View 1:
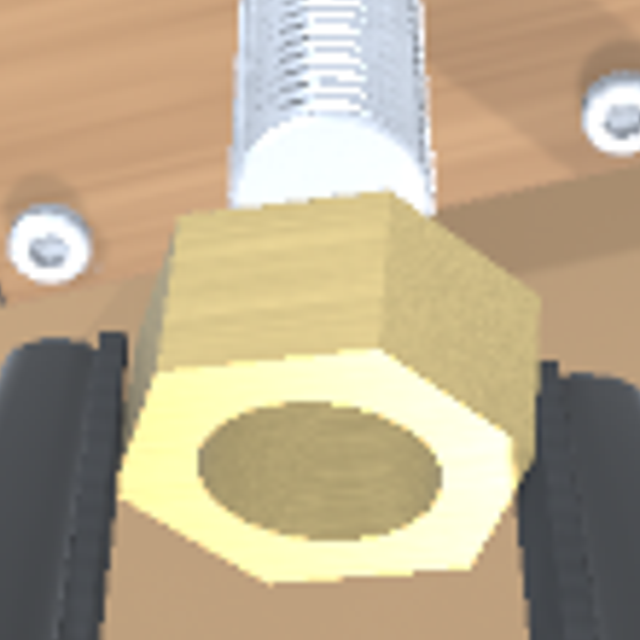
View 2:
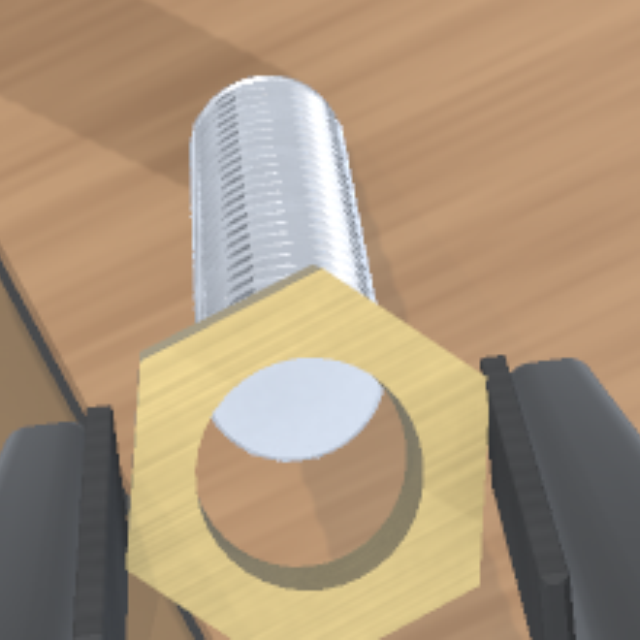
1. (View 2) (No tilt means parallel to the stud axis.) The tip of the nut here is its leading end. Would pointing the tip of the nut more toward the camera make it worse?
No
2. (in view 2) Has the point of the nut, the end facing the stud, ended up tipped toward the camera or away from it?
Away from it
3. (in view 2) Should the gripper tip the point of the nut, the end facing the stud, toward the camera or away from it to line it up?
Toward the camera
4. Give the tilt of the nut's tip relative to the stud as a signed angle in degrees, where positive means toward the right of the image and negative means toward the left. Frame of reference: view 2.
-3°
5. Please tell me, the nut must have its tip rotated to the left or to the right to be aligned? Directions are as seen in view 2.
To the right.
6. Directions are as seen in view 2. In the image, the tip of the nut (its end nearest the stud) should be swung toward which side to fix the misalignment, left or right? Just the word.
right
